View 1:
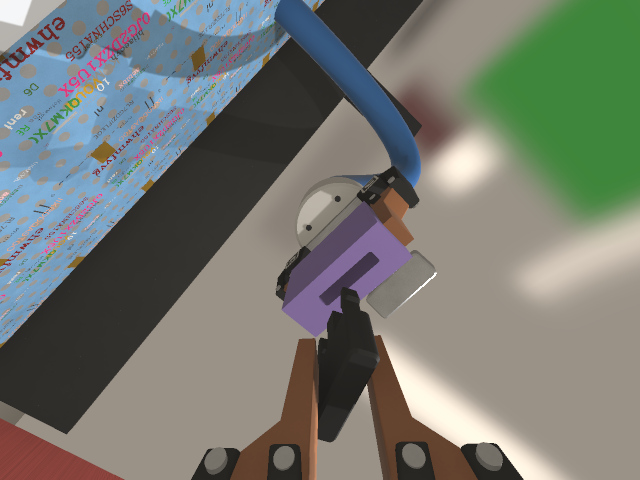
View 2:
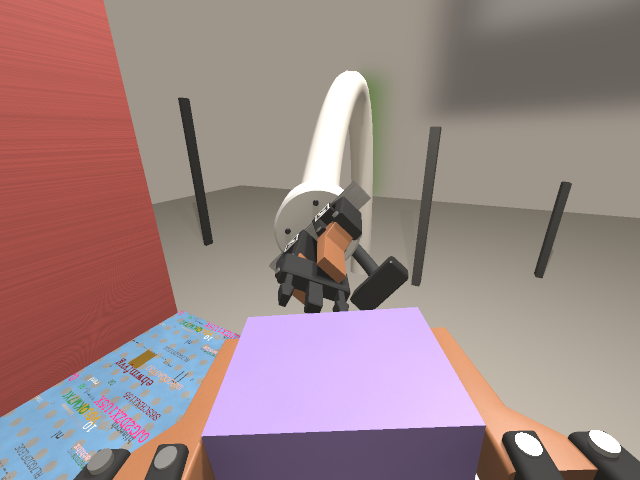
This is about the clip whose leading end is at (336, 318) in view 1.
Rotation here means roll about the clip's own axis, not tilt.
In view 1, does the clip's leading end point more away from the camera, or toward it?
Away
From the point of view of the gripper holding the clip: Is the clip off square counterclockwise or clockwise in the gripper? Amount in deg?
Clockwise, 24°
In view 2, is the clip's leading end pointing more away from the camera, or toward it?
Toward
